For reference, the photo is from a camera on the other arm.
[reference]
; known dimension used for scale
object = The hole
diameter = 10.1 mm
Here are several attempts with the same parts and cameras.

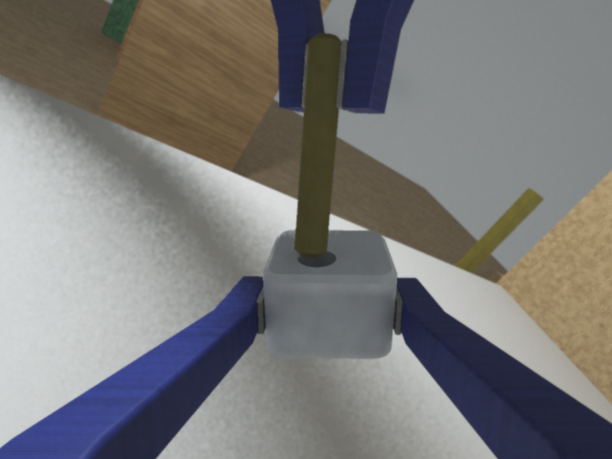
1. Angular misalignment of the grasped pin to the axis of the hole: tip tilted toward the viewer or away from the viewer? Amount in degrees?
Toward, 9°
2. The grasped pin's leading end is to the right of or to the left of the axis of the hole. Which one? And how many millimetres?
Left, 2 mm
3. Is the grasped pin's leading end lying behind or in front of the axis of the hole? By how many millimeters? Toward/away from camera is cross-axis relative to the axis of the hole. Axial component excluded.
0 mm
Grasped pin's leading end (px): (310, 254)

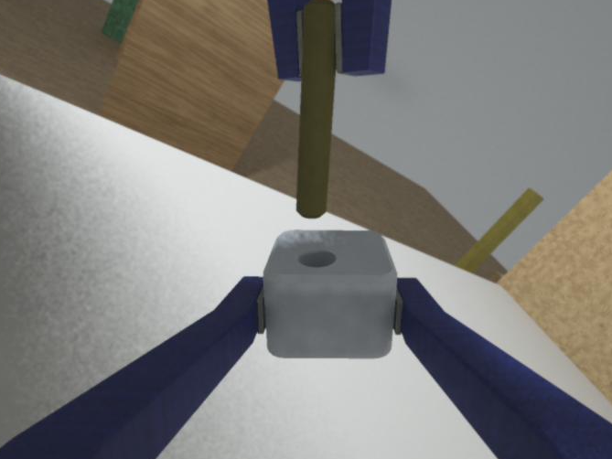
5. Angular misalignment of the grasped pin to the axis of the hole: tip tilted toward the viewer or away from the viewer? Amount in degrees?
Toward, 1°
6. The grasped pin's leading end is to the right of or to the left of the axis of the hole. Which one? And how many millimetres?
Left, 2 mm
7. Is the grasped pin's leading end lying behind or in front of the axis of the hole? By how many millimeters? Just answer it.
Behind, 10 mm
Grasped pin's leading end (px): (310, 215)

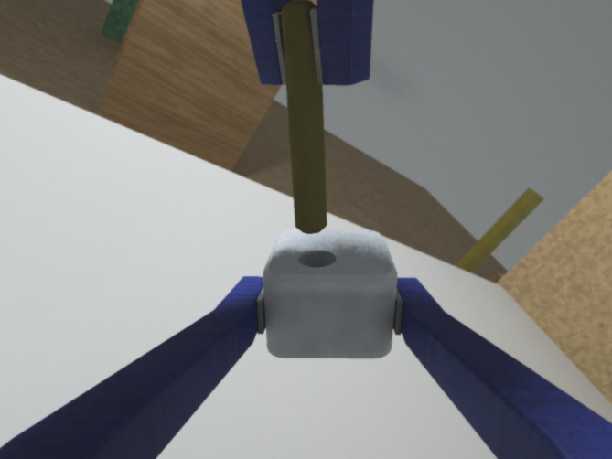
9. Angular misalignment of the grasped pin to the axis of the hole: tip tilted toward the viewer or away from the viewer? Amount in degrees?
Toward, 2°
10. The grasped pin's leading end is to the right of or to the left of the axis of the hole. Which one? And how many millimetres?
Left, 1 mm
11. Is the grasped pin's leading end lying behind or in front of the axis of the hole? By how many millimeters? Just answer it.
Behind, 3 mm
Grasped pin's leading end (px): (311, 230)

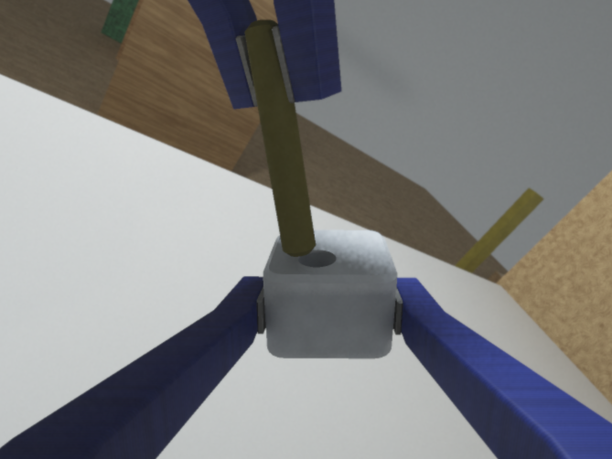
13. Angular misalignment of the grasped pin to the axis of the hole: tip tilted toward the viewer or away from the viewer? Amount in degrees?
Toward, 6°
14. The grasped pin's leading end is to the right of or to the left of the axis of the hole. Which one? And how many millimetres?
Left, 4 mm
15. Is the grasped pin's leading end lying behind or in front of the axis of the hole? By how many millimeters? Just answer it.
In front, 2 mm
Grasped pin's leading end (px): (300, 252)

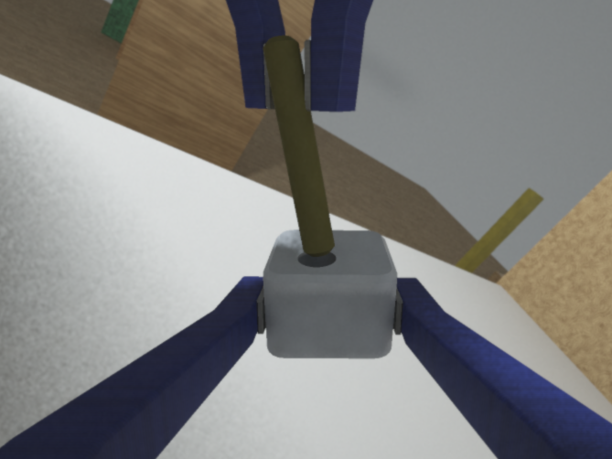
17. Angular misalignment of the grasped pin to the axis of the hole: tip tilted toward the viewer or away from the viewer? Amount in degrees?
Toward, 6°
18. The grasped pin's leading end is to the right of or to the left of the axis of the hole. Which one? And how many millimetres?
Right, 1 mm
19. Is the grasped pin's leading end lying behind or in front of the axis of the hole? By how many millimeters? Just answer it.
Behind, 2 mm
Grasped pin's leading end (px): (320, 253)
